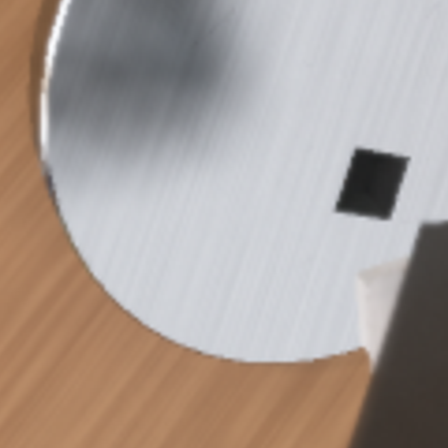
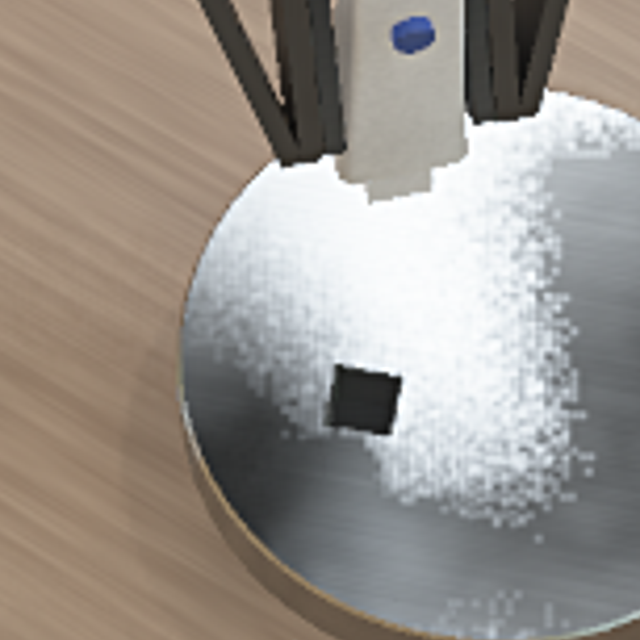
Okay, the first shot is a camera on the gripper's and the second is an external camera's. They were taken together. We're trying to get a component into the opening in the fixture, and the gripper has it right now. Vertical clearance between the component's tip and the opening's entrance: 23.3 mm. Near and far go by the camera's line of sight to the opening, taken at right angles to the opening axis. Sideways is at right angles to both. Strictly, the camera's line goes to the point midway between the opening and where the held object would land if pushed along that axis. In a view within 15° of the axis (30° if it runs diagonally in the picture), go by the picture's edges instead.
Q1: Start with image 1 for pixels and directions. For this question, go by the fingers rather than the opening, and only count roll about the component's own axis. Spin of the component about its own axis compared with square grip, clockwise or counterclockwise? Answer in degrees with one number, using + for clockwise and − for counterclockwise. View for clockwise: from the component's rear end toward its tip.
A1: 0

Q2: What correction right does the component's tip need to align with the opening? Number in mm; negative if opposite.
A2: 4.3

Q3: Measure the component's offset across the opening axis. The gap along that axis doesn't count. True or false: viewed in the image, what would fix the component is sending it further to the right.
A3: True

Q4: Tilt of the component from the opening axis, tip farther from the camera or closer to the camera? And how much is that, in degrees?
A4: Unclear from this view: somewhere between 25° closer and 4° farther. I'd look again from closer, or from another side.

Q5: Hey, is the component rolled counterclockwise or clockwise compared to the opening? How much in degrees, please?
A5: 25° counterclockwise

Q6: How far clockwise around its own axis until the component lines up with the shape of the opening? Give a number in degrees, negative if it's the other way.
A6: 25

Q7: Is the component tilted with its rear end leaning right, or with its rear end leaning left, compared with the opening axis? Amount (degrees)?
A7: Unclear from this view: probably between 18° left and 11° right. I'd look again from closer, or from another side.

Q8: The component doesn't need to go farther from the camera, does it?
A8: Yes, it does.
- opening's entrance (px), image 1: (372, 184)
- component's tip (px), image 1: (389, 294)
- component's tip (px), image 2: (392, 171)
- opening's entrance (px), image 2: (363, 400)
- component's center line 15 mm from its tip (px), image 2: (397, 69)
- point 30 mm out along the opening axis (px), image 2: (370, 222)
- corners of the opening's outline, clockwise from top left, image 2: (337, 366), (401, 377), (389, 435), (324, 423)
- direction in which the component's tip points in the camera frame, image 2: [0.06, 0.45, 0.89]
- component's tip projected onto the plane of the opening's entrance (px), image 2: (385, 312)
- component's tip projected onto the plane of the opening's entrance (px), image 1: (289, 166)

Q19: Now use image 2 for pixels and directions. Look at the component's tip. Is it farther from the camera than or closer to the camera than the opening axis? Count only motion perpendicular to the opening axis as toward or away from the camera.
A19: farther

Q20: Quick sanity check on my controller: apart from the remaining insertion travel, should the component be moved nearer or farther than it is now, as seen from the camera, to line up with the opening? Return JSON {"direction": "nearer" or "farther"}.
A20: {"direction": "nearer"}
